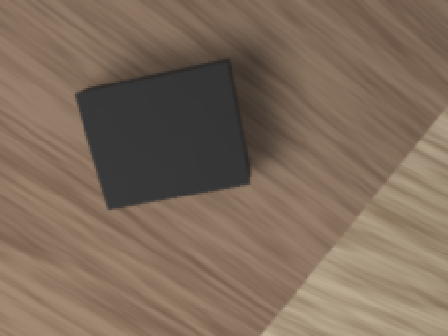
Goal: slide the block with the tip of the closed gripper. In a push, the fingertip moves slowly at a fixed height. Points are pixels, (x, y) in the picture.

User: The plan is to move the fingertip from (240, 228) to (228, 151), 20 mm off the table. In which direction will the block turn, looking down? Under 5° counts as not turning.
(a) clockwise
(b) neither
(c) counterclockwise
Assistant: c
